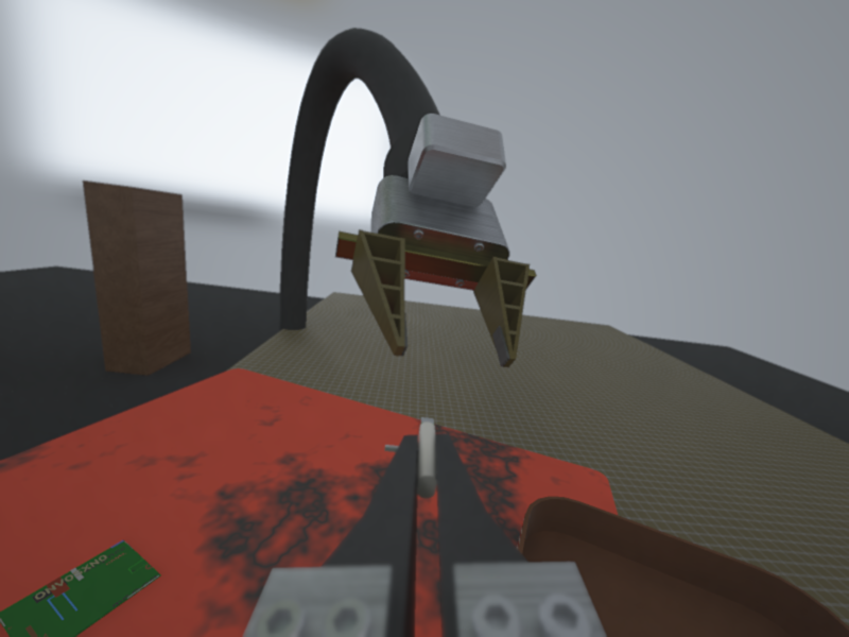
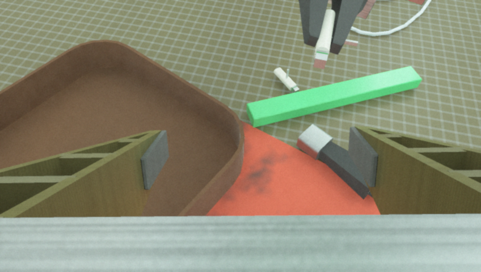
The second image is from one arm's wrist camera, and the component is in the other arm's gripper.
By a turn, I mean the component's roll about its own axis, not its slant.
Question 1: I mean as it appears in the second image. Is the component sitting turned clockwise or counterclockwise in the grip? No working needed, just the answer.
counterclockwise
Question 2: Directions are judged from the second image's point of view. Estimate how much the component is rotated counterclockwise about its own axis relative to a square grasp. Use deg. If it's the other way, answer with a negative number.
+9
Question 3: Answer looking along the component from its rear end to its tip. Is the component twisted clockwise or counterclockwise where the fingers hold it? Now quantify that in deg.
9° clockwise
